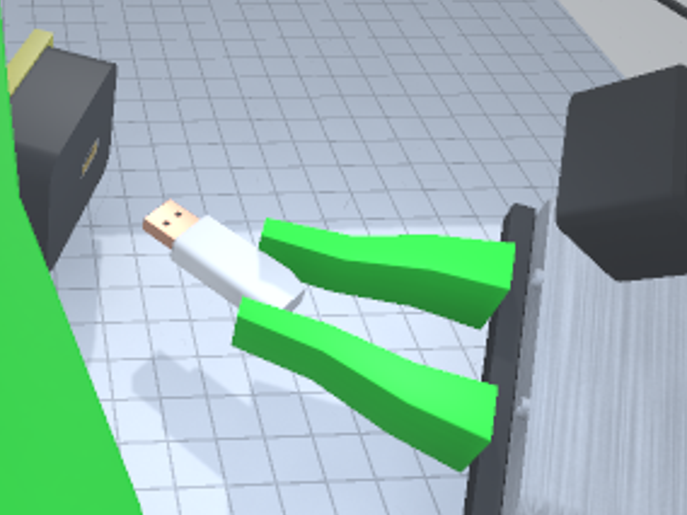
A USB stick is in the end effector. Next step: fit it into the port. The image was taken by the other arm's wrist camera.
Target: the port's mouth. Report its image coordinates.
(89, 157)

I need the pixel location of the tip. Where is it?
(155, 213)

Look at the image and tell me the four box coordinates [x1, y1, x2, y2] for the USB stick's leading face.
[141, 198, 170, 229]

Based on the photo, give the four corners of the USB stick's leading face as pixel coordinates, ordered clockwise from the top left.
(143, 218), (170, 198), (168, 209), (141, 229)

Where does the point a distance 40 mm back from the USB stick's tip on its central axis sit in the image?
(271, 294)

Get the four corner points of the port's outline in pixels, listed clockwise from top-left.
(97, 138), (96, 150), (82, 176), (82, 164)

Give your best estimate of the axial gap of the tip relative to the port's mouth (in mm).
23.5 mm

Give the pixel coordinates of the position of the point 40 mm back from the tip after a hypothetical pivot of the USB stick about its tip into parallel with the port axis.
(295, 256)

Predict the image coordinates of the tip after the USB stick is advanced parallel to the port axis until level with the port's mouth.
(79, 190)

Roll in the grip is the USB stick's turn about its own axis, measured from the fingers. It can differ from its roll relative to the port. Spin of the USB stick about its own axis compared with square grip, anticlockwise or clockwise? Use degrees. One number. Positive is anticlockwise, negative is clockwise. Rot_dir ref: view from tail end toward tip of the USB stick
-18

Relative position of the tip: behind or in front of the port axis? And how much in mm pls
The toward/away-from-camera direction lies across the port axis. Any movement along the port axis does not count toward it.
Hard to tell from this view: somewhere between 13.0 mm in front and 1.0 mm behind. I'd look again from closer, or from another side.

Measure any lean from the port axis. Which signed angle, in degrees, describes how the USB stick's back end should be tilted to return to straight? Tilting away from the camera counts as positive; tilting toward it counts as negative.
+16°

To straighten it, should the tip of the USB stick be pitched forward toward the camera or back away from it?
The tip should be pitched forward toward the camera.

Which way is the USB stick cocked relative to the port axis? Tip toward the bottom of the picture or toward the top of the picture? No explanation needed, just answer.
up

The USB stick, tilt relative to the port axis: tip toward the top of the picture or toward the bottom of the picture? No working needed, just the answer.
up
